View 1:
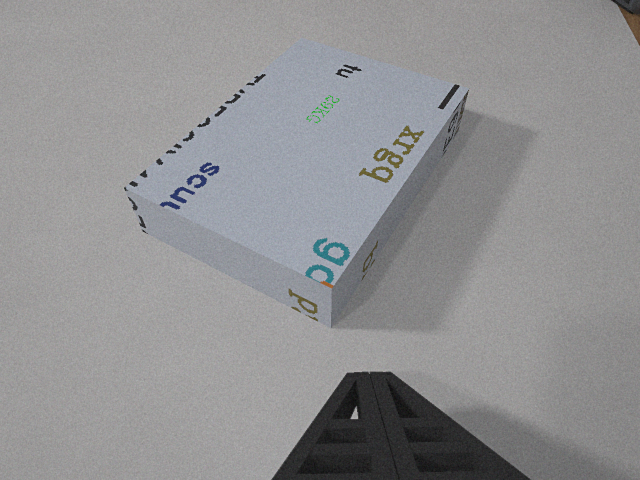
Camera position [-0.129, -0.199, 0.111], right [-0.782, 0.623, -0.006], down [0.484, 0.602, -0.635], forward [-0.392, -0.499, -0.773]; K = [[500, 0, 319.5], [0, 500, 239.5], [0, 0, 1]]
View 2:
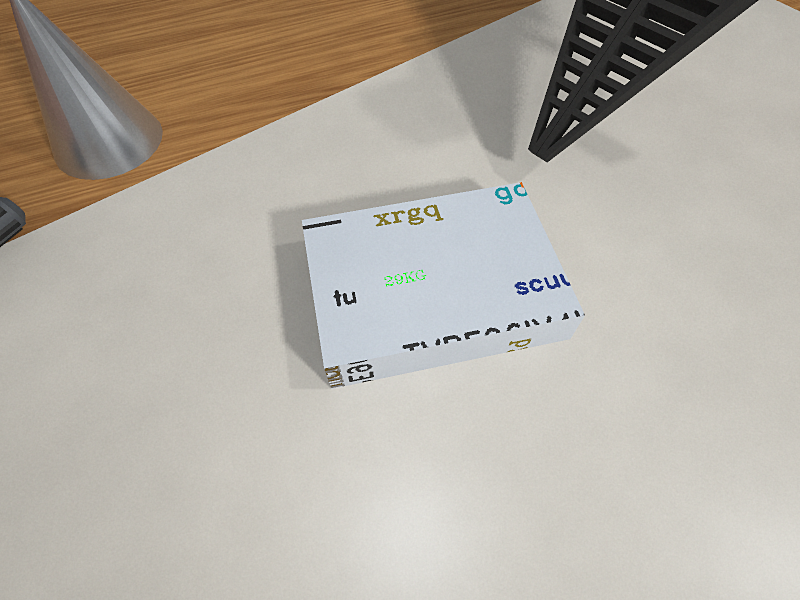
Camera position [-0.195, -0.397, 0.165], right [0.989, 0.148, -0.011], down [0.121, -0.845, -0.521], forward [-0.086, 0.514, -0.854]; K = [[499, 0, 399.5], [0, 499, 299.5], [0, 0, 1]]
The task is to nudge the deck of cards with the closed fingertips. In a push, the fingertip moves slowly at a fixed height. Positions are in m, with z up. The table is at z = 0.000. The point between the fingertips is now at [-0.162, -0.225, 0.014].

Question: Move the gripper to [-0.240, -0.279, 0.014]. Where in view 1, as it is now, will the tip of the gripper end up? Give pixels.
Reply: [438, 112]

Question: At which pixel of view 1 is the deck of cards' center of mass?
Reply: [313, 156]

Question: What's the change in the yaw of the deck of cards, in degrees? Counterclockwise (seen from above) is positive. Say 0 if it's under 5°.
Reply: 9

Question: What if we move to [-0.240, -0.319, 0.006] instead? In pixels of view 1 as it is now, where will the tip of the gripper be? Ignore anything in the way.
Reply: [352, 78]

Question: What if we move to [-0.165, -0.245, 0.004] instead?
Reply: [320, 333]
